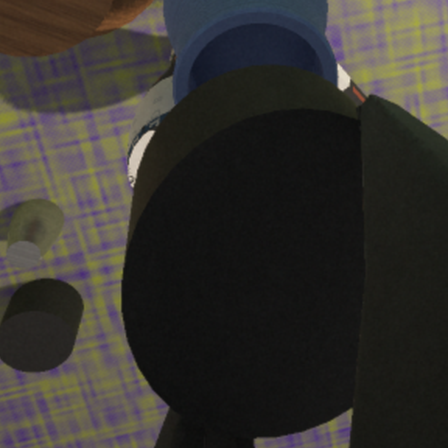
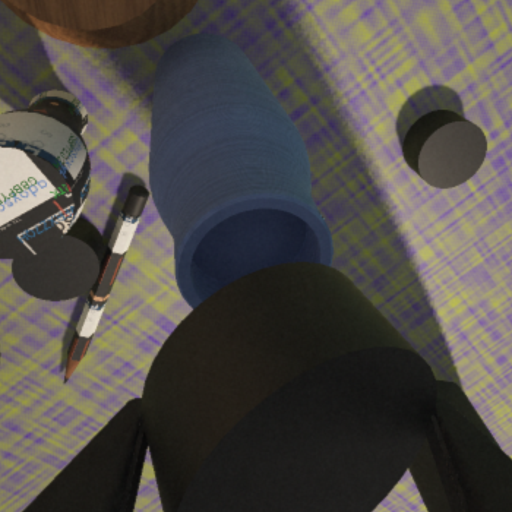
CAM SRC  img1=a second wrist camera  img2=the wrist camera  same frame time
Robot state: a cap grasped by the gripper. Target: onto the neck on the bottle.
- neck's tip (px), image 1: [256, 87]
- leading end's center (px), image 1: [262, 189]
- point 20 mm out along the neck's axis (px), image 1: [266, 160]
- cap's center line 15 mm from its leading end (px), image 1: [285, 259]
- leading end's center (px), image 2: [263, 364]
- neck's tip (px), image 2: [257, 265]
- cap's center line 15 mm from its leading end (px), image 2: [312, 455]
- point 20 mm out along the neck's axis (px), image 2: [280, 346]
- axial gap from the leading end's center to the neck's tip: 22.3 mm
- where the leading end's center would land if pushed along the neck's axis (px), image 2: [241, 270]
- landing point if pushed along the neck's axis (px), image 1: [252, 102]
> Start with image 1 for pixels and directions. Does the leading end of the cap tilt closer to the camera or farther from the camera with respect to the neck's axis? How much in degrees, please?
farther, 12 deg
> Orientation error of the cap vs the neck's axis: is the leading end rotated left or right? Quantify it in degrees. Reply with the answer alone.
left, 7 deg
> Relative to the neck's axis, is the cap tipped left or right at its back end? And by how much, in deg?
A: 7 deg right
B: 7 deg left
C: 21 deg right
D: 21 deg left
A
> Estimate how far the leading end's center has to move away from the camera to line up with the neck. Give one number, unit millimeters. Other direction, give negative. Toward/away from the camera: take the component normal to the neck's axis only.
-3.1
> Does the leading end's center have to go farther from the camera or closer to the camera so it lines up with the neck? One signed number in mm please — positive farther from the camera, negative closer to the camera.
-3.1
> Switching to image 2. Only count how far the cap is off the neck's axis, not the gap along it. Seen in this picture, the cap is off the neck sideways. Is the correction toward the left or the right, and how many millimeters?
Toward the right, 3.3 mm
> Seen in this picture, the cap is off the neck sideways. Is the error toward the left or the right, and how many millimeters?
Toward the left, 3.3 mm
